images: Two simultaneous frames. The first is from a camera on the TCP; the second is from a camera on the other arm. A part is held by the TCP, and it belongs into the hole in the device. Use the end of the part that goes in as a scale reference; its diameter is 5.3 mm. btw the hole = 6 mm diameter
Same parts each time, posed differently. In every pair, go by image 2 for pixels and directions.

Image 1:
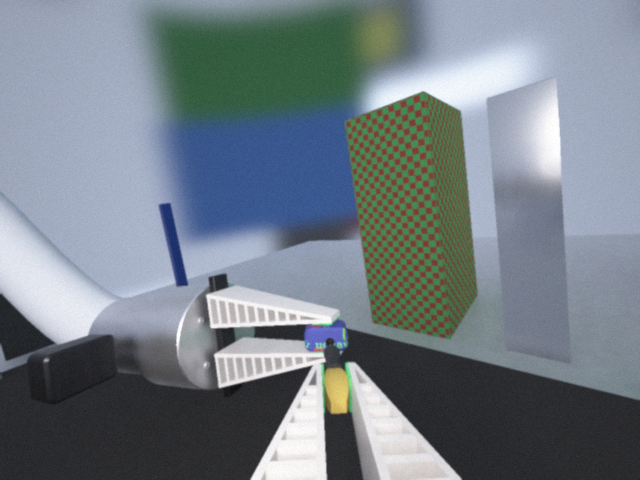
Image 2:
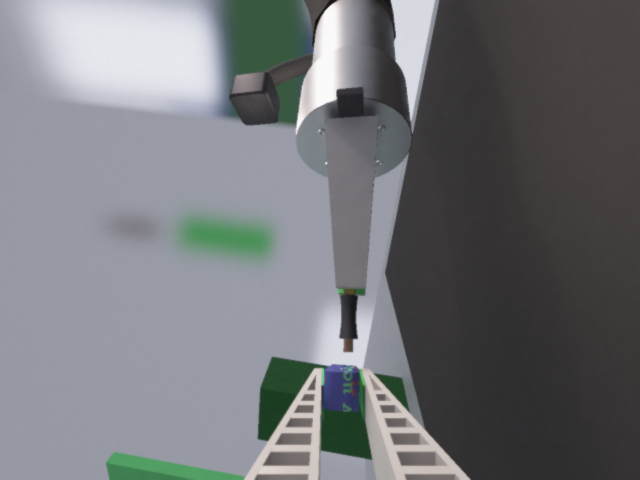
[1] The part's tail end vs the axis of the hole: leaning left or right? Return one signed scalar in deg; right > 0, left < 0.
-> -0.4
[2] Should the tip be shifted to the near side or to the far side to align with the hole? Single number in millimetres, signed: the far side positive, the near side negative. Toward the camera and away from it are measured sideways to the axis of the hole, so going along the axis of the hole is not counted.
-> -0.6
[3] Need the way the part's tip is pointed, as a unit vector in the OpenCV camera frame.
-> [-0.05, 0.90, -0.43]

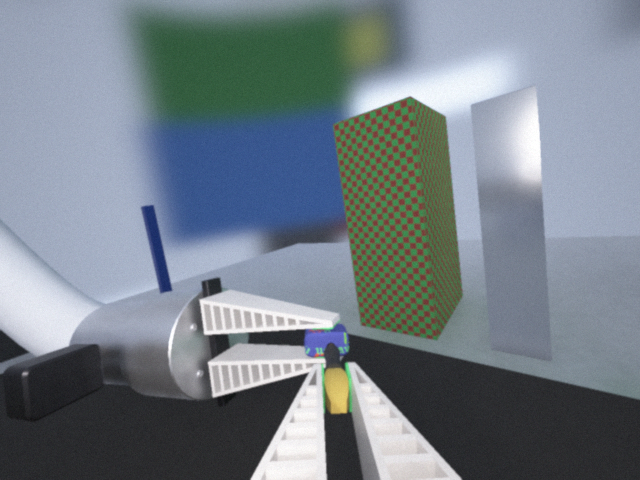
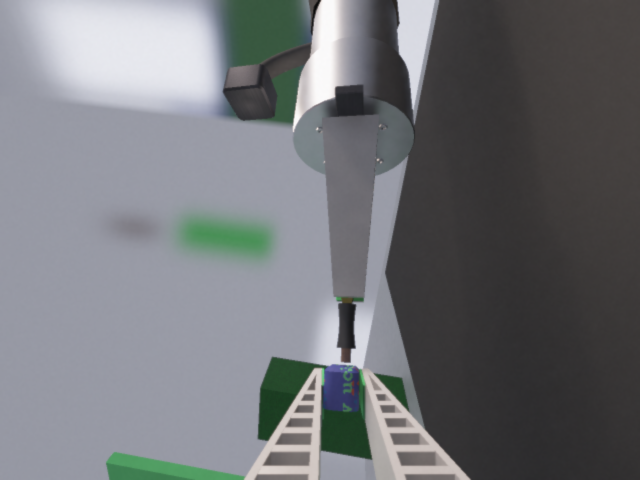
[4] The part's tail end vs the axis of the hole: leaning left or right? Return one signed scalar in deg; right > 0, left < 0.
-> 0.0
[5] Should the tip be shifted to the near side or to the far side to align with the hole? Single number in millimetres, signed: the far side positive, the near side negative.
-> 0.0
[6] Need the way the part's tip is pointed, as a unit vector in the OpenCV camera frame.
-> [-0.05, 0.92, -0.39]
